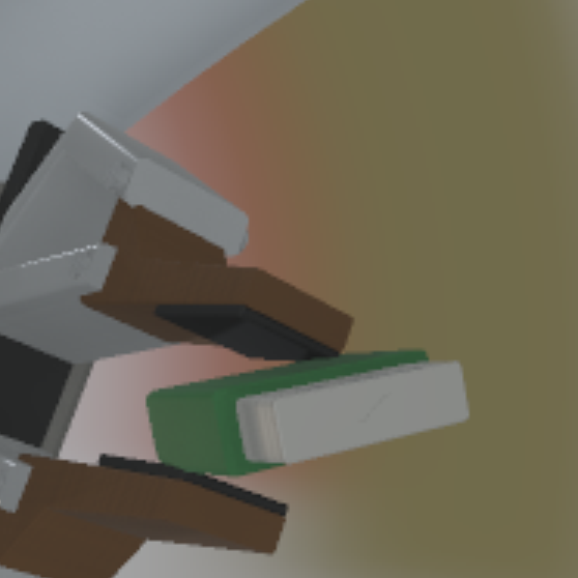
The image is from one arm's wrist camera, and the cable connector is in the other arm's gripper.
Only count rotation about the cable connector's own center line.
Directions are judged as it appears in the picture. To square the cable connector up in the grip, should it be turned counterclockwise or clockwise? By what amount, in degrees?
31.9° clockwise
